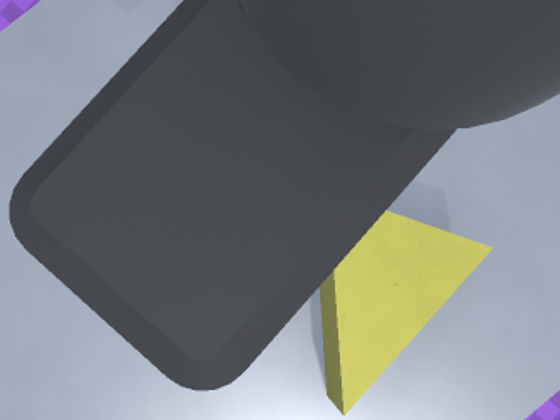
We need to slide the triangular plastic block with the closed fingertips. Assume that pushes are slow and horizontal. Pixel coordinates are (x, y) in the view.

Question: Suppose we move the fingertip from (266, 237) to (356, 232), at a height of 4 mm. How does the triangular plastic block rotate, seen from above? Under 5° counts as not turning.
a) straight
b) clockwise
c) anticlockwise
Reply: b
